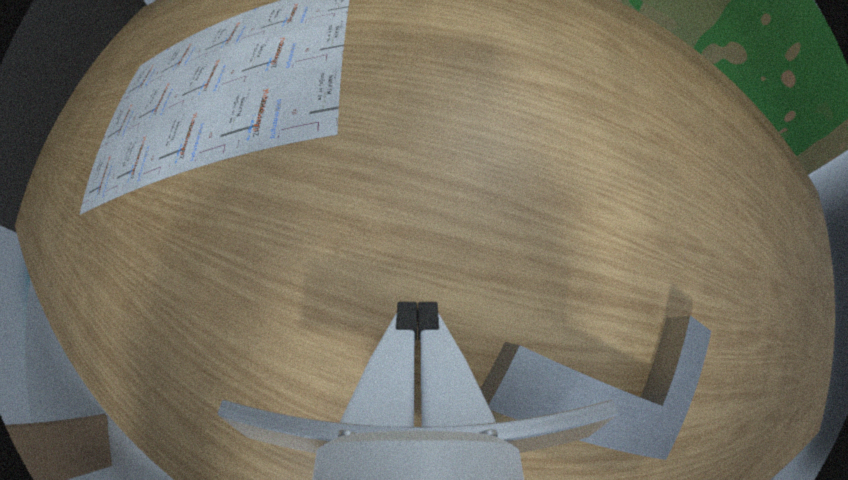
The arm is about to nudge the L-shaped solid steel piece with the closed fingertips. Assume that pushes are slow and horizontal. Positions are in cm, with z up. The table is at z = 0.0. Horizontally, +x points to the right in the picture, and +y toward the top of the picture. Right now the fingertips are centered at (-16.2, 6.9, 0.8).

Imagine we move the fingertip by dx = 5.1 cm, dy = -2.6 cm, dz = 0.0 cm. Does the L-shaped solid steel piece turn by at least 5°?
No
